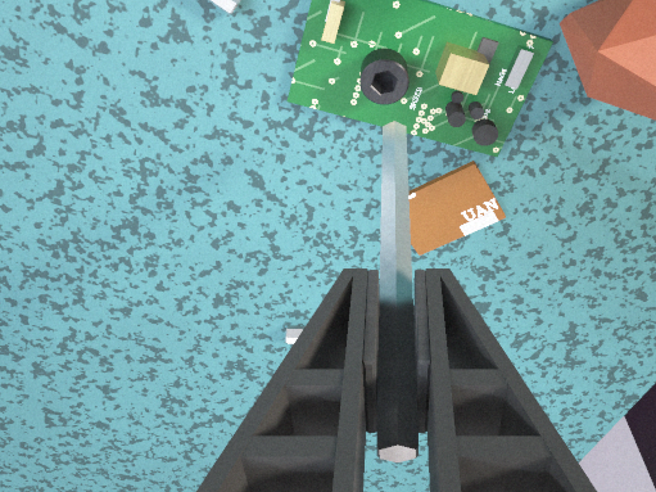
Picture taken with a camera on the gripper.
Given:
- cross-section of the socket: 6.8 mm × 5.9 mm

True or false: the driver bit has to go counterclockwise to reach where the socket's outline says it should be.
False.
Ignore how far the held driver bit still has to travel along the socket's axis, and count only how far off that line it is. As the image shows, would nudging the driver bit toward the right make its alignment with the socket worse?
Yes
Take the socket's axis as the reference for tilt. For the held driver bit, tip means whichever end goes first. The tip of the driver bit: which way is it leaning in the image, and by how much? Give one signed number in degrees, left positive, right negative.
-2°
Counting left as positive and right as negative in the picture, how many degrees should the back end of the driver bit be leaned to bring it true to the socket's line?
-2°
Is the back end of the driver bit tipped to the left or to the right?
left
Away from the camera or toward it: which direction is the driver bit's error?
Away from the camera.
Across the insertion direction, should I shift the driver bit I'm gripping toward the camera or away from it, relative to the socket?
I should shift it toward the camera.
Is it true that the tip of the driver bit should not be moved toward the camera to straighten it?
Yes
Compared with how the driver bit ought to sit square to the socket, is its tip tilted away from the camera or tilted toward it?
Toward it
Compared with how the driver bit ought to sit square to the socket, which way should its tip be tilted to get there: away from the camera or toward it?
Away from the camera
